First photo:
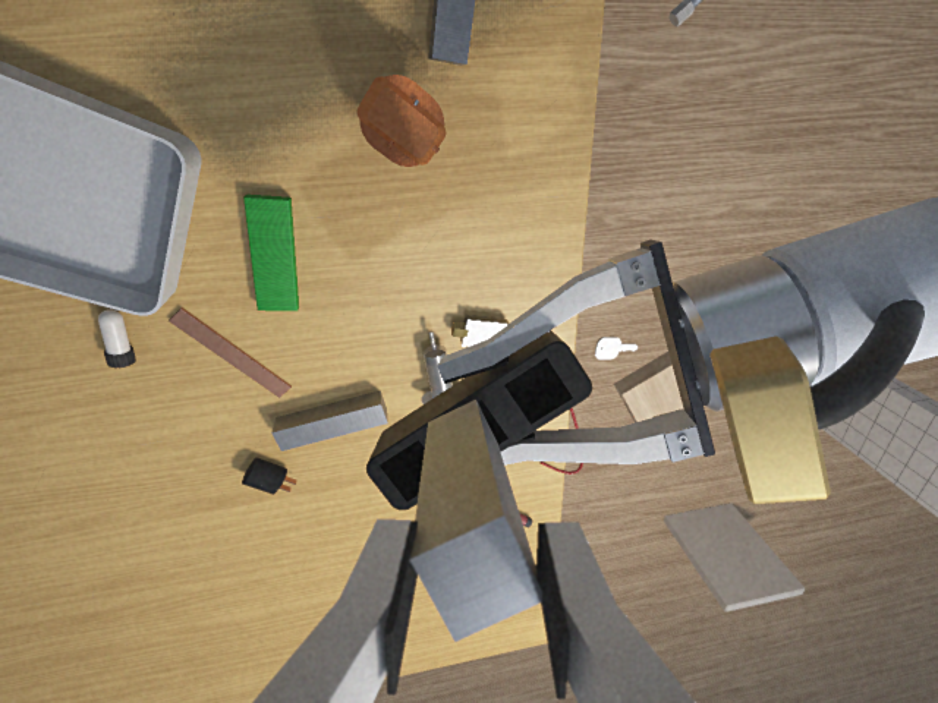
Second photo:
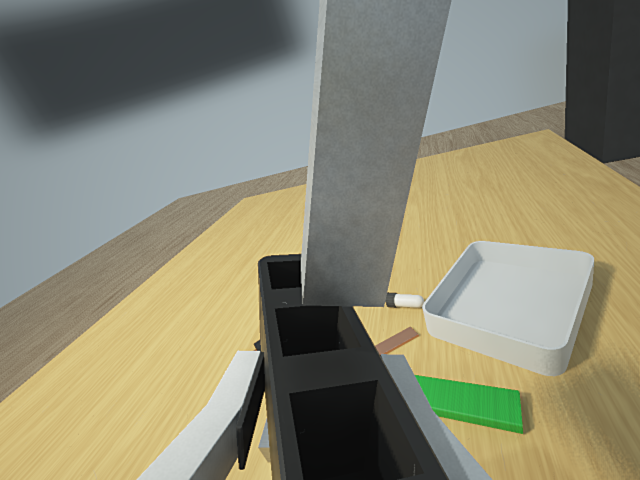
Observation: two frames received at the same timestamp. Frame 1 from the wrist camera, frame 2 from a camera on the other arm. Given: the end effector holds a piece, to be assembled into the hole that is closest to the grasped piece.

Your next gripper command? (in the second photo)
Swing the piece's back end 2° left and 3° away from the camera, pivoting on its tip. Turn it 8° counterclockwise, as seen from its back end. Move the piece 7.2 mm left and 3.6 mm towards the camera. Then slide it straight in.
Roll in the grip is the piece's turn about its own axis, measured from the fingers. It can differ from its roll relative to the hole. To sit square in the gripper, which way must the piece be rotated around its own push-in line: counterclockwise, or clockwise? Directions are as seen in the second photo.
It must be rotated clockwise, by 26 degrees.
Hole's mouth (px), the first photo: [474, 432]
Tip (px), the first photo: [463, 433]
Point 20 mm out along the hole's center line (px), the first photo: [475, 448]
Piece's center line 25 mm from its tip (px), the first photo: [465, 452]
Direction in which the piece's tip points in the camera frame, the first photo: [-0.05, -0.15, 0.99]
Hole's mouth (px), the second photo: [314, 326]
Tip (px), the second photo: [338, 282]
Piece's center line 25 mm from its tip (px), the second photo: [347, 215]
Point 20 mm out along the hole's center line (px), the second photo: [317, 276]
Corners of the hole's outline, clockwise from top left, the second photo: [274, 308], [339, 302], [361, 347], [282, 356]
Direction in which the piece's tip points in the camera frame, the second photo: [-0.09, 0.90, 0.44]
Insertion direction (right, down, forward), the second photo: [-0.05, 0.92, 0.38]
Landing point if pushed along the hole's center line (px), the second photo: [335, 321]
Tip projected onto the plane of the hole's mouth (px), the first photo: [463, 421]
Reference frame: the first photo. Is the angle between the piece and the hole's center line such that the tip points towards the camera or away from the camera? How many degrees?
3° away
